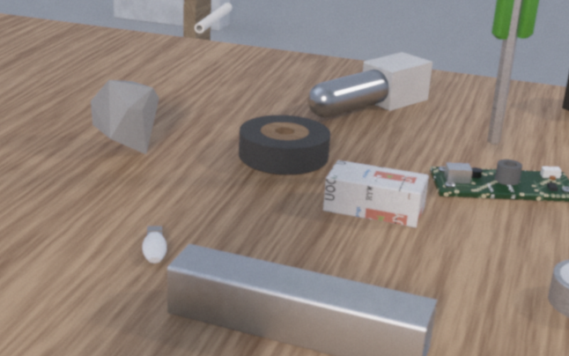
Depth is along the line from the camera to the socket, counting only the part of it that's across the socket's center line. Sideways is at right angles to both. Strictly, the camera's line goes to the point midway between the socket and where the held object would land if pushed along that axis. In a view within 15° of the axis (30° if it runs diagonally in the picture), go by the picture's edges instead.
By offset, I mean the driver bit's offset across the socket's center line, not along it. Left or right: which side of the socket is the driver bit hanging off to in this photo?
left
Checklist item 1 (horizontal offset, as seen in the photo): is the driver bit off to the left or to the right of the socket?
Left
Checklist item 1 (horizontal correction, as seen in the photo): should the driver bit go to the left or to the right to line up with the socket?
Right
